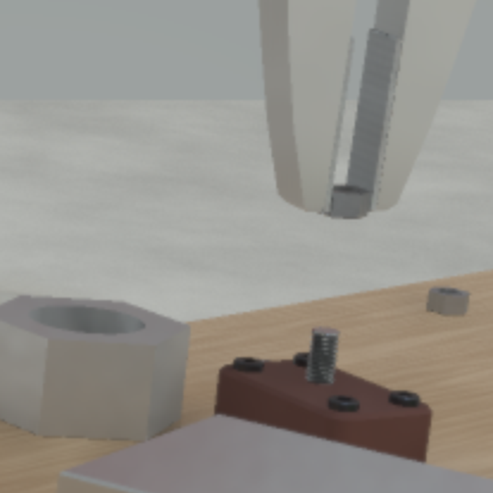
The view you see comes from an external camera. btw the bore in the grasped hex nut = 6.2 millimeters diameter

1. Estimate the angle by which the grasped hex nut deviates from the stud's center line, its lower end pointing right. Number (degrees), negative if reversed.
0.0

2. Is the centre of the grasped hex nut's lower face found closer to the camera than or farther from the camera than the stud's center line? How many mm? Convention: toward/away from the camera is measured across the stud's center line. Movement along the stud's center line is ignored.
0.0 mm

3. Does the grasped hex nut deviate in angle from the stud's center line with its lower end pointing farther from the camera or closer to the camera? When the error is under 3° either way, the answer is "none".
none

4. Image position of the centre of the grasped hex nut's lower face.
[340, 214]

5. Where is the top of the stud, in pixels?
[325, 330]

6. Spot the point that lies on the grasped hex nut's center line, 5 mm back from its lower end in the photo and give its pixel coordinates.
[343, 189]

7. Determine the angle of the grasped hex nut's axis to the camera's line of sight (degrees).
79.6°

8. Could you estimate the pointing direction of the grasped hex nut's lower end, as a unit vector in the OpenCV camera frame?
[-0.09, 0.95, 0.30]

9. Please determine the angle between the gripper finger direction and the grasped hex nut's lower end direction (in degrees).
2.4°

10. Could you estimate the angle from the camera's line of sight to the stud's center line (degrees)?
77.5°

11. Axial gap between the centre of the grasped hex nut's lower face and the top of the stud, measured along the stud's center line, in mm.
23.9 mm

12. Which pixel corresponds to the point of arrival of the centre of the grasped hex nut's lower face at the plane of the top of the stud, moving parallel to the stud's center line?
[326, 330]
